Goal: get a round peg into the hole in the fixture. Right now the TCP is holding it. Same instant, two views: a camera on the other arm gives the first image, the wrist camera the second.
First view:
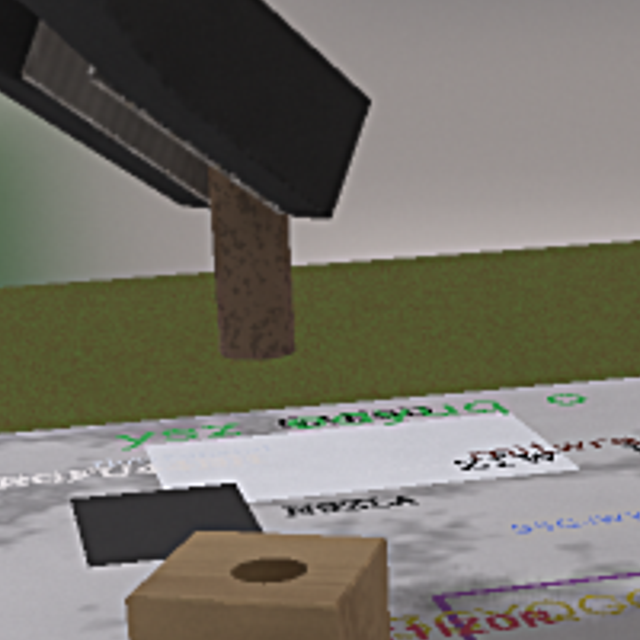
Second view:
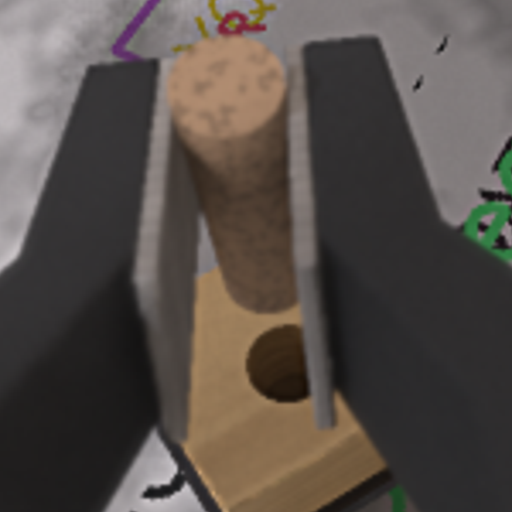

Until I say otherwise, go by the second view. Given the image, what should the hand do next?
It's lined up and straight, so slide it straight in.
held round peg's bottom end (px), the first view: [257, 352]
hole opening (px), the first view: [269, 570]
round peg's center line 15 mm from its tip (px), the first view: [250, 224]
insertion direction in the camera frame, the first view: [0.03, 0.92, 0.39]
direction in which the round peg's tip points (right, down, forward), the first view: [0.03, 0.92, 0.39]
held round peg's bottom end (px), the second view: [268, 271]
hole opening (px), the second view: [288, 363]
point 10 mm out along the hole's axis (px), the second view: [280, 334]
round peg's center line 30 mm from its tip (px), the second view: [235, 127]
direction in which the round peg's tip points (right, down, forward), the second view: [0.10, 0.61, 0.79]
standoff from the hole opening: 27.7 mm
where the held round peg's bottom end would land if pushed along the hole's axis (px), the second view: [290, 362]
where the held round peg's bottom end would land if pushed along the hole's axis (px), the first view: [271, 570]
